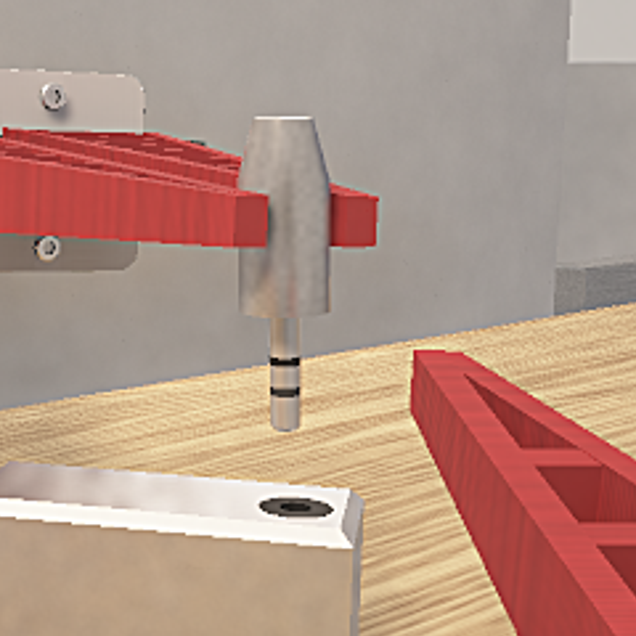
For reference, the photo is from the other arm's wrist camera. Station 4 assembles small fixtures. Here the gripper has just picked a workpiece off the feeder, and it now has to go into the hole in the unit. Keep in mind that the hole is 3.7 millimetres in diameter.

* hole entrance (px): (295, 507)
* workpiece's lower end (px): (285, 429)
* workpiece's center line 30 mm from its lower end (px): (283, 170)
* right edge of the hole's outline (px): (312, 508)
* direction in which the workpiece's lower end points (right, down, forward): [0.03, 0.99, 0.15]
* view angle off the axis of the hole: 74 degrees
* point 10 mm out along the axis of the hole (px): (298, 422)
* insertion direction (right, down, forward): [-0.02, 0.99, 0.12]
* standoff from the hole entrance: 8.7 mm
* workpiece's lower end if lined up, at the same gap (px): (298, 433)
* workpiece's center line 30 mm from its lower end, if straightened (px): (294, 169)
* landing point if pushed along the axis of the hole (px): (283, 502)

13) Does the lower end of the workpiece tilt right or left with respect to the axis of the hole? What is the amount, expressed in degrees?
right, 2 degrees

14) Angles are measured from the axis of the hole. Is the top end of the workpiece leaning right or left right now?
Left

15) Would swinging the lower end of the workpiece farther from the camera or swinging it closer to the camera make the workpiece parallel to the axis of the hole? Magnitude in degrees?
closer, 2 degrees

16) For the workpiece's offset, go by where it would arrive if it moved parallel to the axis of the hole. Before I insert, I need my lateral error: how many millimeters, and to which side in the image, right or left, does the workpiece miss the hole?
1.4 mm, left

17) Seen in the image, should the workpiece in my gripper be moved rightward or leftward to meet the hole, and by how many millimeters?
Rightward, 1.4 mm

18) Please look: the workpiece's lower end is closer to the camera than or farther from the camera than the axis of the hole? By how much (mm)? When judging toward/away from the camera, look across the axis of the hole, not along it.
farther, 2.0 mm

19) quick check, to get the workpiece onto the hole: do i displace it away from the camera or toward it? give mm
toward the camera, 2.0 mm
